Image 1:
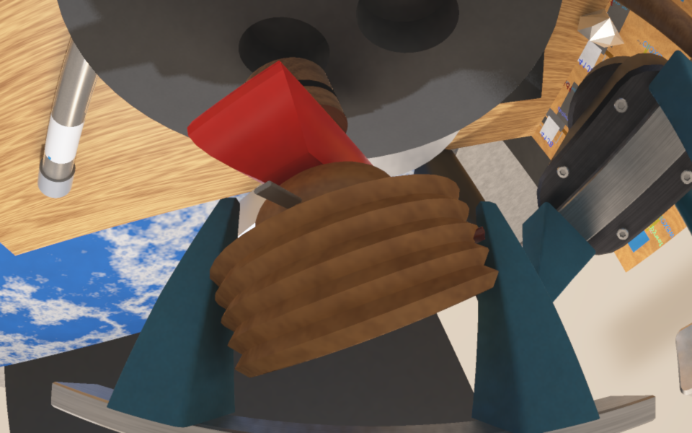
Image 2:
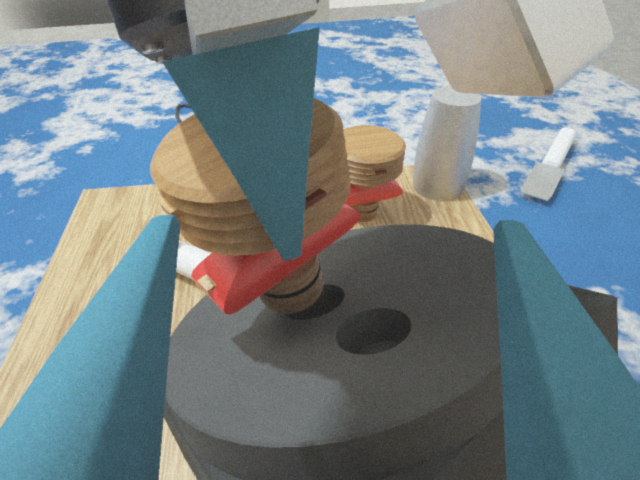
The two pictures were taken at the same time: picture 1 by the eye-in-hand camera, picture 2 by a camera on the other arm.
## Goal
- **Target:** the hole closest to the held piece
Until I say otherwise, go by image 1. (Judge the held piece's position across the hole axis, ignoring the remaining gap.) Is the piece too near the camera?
No
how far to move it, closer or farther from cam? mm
closer, 6.2 mm
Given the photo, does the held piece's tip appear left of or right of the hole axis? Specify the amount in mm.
1.8 mm right
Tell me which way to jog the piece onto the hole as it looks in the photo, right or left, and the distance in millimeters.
Left, 1.8 millimeters
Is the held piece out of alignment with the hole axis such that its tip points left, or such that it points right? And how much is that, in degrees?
21 degrees left
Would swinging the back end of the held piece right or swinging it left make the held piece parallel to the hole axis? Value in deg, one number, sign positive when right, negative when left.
-21
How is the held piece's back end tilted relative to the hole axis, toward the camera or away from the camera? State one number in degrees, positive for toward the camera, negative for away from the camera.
6
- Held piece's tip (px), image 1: [283, 90]
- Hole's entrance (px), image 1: [283, 53]
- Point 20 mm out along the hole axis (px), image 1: [272, 109]
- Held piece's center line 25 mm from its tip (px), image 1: [309, 165]
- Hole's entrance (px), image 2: [313, 301]
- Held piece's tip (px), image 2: [291, 288]
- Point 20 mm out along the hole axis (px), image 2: [299, 255]
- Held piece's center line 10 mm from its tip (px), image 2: [286, 270]
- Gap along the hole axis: 8.2 mm
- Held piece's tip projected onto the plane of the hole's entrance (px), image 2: [297, 306]
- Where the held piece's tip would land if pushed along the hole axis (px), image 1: [287, 69]
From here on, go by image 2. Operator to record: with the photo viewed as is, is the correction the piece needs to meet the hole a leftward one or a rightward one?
Rightward
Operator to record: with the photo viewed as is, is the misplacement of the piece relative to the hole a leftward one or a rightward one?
Leftward
